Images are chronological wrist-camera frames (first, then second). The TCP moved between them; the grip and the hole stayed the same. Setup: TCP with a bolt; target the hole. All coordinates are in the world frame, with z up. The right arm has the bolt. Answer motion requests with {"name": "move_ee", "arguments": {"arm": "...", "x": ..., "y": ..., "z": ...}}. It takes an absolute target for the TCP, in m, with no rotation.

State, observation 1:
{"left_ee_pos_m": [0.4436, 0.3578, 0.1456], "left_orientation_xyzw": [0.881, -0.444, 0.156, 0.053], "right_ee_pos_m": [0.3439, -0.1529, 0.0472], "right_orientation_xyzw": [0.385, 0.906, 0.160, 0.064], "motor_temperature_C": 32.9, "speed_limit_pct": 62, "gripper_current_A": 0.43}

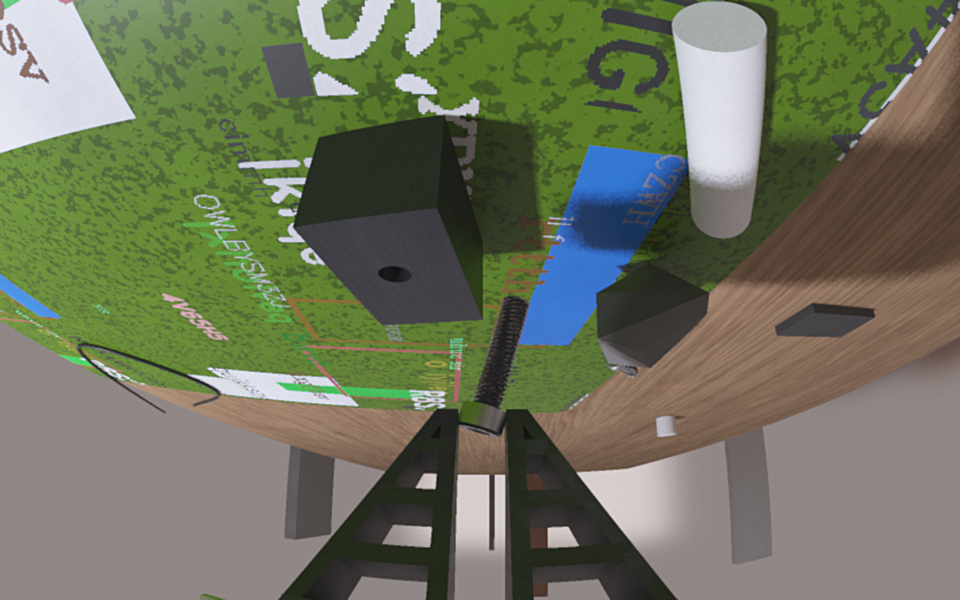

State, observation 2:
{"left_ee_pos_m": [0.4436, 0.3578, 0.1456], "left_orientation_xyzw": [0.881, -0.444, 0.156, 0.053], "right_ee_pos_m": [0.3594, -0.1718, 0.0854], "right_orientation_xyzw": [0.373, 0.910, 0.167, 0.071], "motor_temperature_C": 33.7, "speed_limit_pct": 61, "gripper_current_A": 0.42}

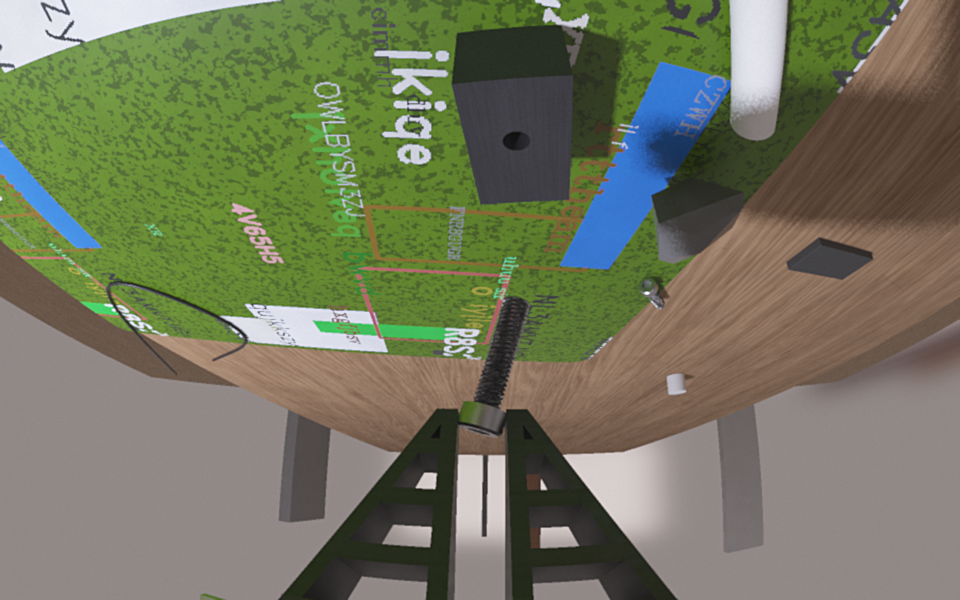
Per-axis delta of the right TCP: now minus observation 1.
[0.0155, -0.0189, 0.0382]
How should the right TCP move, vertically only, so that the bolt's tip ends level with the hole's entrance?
{"name": "move_ee", "arguments": {"arm": "right", "x": 0.3594, "y": -0.1718, "z": 0.0465}}
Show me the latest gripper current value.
0.42 A
